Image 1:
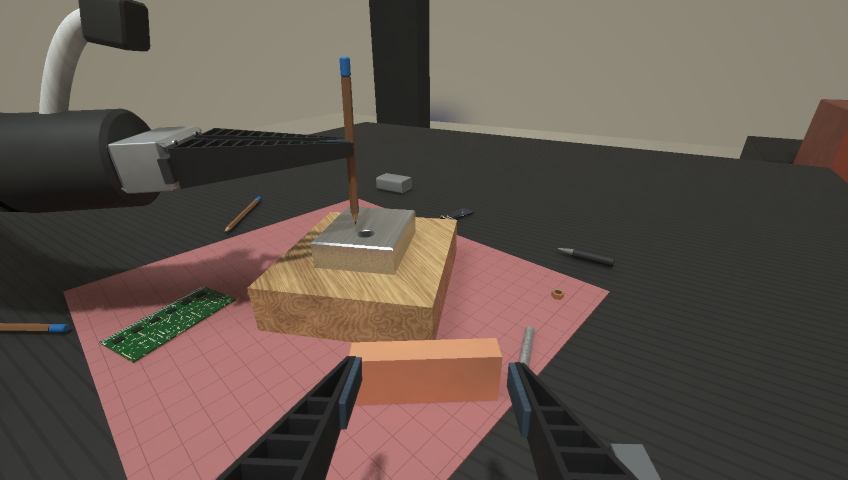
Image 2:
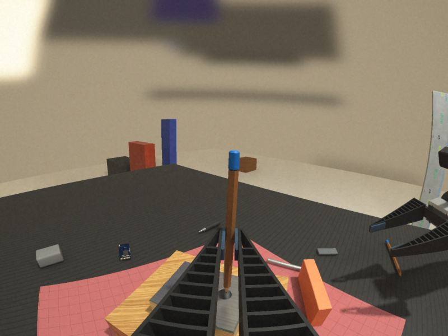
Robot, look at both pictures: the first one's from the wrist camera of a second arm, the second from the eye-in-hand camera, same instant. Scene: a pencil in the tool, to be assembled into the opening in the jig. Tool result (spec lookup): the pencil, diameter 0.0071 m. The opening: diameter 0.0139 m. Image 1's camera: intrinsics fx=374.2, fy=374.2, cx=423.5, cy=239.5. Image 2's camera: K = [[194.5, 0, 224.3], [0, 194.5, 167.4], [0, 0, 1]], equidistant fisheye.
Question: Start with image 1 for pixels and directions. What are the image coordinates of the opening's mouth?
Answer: [365, 233]
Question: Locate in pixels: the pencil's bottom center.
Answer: [355, 224]
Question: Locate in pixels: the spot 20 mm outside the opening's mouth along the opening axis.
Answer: [363, 212]
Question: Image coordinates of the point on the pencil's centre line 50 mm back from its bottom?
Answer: [351, 165]
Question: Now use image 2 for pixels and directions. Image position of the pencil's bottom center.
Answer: [226, 293]
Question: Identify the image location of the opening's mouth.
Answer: [224, 293]
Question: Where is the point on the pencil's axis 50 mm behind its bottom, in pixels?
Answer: [229, 250]
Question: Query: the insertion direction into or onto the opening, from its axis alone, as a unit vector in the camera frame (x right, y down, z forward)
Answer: [-0.03, 0.97, 0.23]
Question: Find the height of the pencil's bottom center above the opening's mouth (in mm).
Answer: 10.3 mm
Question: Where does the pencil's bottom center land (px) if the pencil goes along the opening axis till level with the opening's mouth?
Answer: [225, 299]
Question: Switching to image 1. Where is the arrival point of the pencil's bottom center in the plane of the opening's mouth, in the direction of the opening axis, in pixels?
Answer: [356, 235]
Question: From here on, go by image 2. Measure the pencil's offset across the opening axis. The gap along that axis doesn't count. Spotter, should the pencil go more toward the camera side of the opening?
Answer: No
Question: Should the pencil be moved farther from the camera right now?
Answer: Yes
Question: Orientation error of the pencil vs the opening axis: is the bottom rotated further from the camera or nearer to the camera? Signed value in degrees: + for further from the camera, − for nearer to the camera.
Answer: -2
